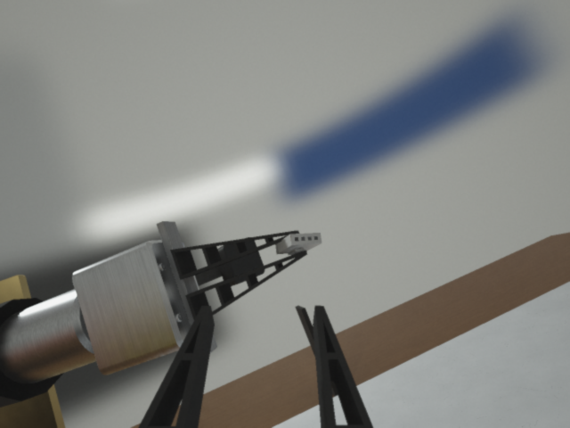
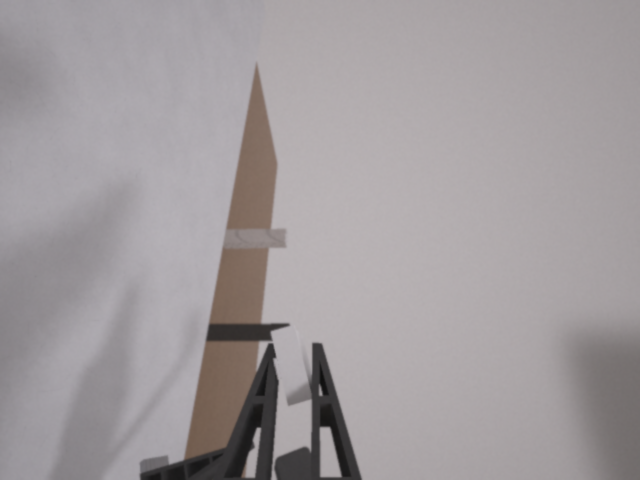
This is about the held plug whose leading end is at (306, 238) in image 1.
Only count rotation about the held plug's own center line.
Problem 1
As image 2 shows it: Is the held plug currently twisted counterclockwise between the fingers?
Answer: Yes
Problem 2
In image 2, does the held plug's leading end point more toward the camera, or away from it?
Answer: Away
